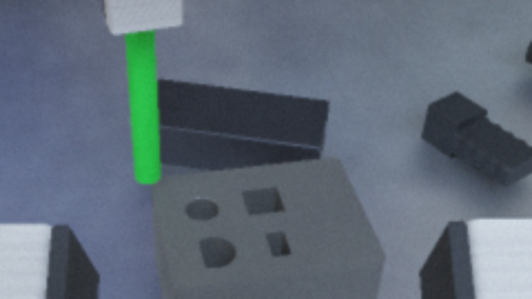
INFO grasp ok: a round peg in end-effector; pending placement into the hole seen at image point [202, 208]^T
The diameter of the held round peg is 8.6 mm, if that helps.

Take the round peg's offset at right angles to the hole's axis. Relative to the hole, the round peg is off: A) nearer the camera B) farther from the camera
B
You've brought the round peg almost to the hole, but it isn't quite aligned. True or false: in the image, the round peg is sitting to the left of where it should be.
True
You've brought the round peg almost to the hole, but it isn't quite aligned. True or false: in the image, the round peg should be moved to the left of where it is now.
False
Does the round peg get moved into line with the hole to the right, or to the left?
right
